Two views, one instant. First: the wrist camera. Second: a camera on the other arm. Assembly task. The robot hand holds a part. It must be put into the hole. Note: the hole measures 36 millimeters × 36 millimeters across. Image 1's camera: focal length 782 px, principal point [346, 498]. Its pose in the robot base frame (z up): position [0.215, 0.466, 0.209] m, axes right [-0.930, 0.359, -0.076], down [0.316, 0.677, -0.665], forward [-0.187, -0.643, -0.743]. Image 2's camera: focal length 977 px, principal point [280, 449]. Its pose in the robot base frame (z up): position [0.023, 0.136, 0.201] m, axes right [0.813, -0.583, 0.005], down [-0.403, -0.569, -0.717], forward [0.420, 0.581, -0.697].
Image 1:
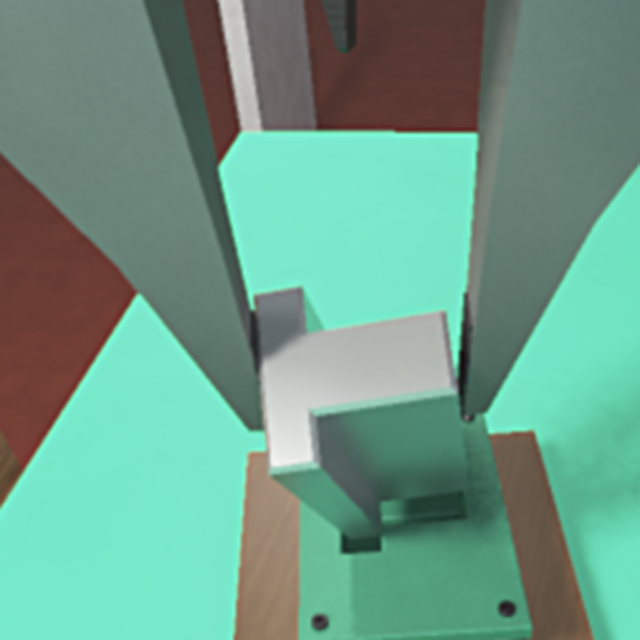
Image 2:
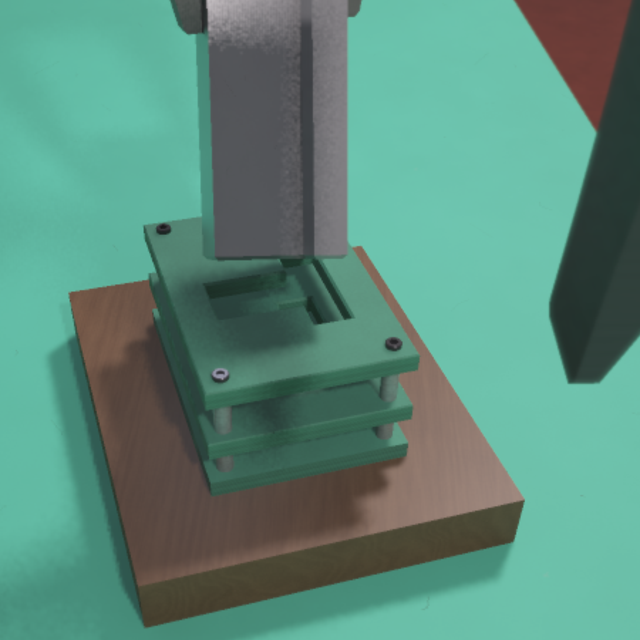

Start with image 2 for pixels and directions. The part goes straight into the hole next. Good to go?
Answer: No. Swing the part's upper end 31 degrees nearer to the camera, pivoting on its leading end. Move the part 1.0 mm to the right. Then guide it straight in.
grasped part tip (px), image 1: [404, 472]
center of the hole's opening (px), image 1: [401, 499]
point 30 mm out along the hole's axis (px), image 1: [399, 424]
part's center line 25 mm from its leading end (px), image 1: [394, 450]
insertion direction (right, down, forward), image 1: [0.08, 0.66, 0.74]
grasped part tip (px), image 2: [268, 258]
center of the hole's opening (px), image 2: [272, 291]
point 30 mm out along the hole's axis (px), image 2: [272, 197]
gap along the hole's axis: 11.3 mm
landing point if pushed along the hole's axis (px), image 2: [269, 292]
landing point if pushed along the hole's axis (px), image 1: [405, 499]

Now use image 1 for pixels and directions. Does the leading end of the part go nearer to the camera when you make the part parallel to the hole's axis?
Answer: yes

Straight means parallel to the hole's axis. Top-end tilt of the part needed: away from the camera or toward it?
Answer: The top end needs tilting 31° away from the camera.

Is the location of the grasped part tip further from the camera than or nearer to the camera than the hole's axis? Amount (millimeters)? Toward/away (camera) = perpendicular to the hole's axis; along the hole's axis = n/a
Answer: 0.2 mm further
